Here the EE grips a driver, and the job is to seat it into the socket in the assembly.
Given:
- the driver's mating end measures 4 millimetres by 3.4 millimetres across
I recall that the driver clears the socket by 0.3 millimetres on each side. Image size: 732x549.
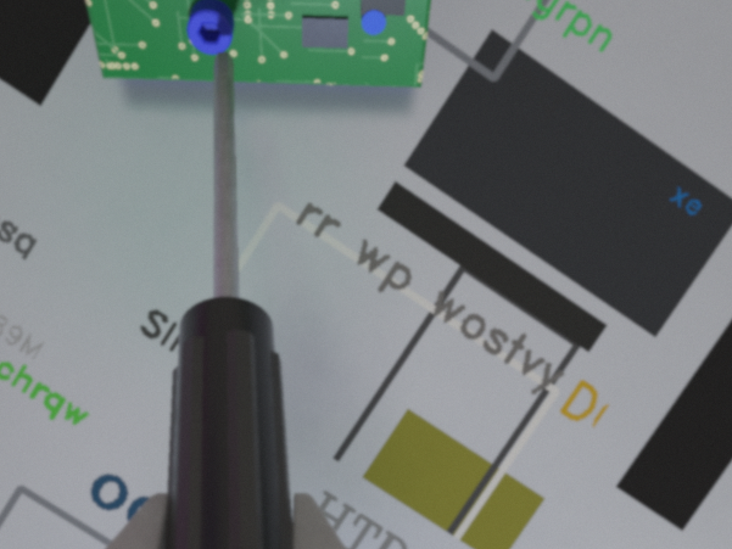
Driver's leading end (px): (223, 59)
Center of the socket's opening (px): (209, 33)
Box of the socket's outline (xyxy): [199, 23, 219, 42]
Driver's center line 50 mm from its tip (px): (225, 210)
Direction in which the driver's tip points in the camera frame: [-0.10, -0.78, 0.62]
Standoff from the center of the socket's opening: 0.010 m
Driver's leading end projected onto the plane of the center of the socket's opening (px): (228, 35)
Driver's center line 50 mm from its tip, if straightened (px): (195, 210)
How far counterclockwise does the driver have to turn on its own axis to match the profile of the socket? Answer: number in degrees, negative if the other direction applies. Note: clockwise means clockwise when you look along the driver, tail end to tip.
-2
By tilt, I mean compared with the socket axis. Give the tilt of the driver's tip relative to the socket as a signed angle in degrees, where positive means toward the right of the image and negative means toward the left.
-6°
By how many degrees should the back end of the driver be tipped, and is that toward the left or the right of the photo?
6°, toward the left.
